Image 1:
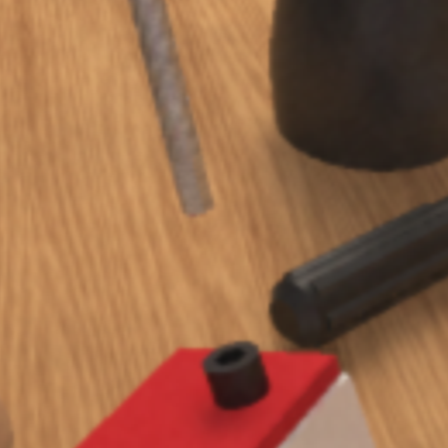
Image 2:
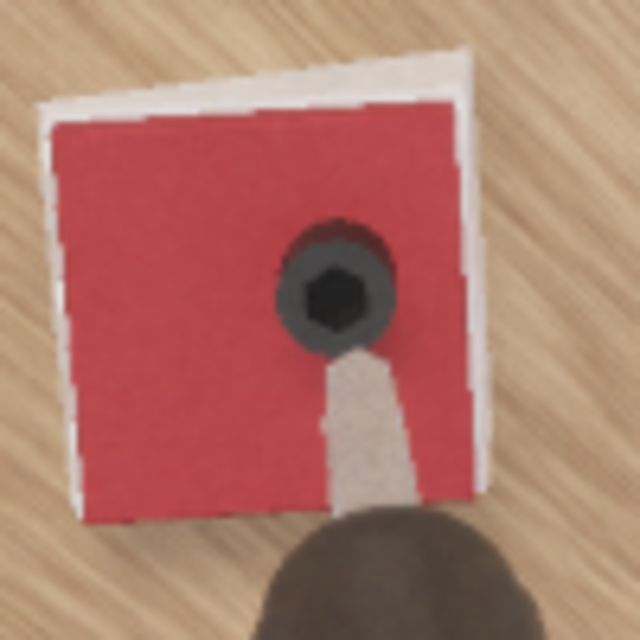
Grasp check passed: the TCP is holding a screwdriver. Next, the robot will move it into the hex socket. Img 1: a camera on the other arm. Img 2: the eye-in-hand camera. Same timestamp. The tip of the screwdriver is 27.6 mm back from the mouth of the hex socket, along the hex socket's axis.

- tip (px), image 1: [198, 211]
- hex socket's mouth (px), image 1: [230, 356]
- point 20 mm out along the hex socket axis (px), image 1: [196, 255]
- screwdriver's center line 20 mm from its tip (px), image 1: [170, 95]
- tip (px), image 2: [357, 383]
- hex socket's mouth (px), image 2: [335, 299]
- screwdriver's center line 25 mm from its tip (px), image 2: [372, 486]
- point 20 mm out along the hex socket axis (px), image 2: [329, 371]
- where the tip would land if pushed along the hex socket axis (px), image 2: [363, 282]
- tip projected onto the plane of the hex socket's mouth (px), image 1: [245, 353]

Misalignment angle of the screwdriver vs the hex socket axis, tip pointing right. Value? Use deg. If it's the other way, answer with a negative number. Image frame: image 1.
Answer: -4

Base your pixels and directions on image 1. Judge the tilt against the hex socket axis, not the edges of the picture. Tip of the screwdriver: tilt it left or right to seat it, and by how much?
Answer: Right by 4°

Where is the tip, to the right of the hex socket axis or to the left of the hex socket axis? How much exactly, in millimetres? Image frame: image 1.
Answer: 2.8 mm right

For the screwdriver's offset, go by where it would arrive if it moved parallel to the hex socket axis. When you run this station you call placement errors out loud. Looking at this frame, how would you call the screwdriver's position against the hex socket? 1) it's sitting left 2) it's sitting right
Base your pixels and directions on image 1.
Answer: 2

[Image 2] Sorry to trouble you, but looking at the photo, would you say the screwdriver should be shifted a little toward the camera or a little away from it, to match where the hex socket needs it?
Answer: away
